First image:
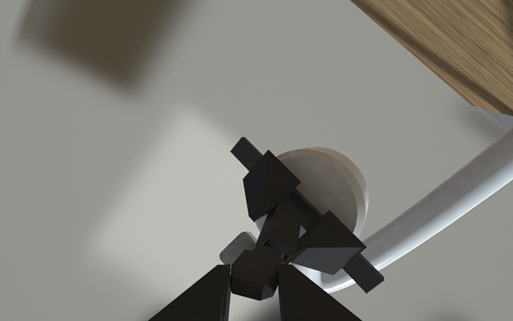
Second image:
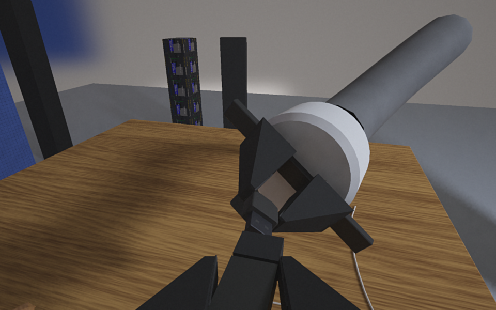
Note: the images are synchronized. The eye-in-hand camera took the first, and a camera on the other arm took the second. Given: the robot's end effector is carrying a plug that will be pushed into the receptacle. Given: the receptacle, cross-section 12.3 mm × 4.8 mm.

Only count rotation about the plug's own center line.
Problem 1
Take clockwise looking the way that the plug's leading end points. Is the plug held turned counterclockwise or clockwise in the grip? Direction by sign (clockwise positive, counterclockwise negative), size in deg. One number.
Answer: 5
